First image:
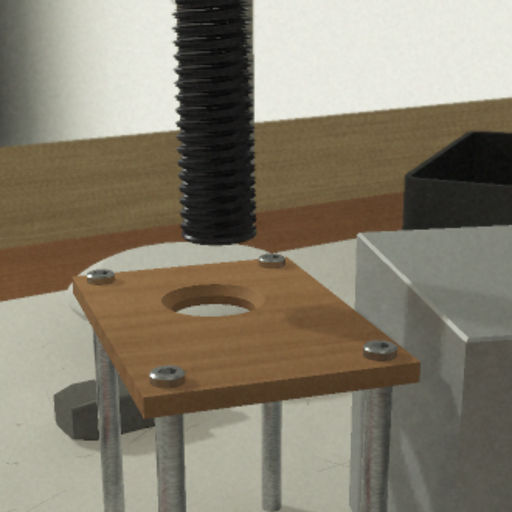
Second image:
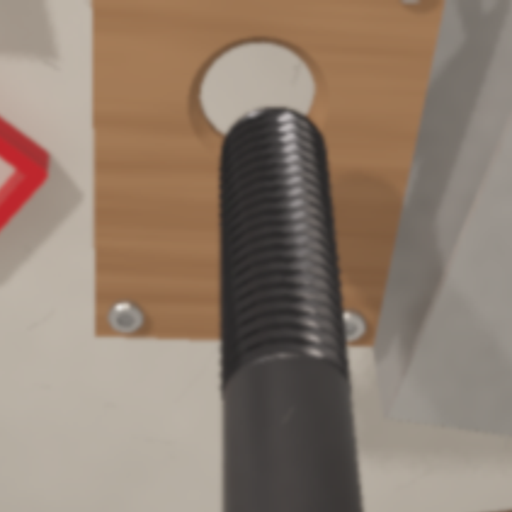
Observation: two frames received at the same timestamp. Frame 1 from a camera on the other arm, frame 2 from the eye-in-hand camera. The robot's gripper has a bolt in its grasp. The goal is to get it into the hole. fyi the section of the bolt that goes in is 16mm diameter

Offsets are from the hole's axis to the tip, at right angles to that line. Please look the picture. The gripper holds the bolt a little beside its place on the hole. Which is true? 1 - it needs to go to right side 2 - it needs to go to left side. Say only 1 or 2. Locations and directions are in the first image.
2
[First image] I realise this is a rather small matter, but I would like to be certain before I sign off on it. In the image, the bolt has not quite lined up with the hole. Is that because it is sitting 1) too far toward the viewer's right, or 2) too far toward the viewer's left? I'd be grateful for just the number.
1
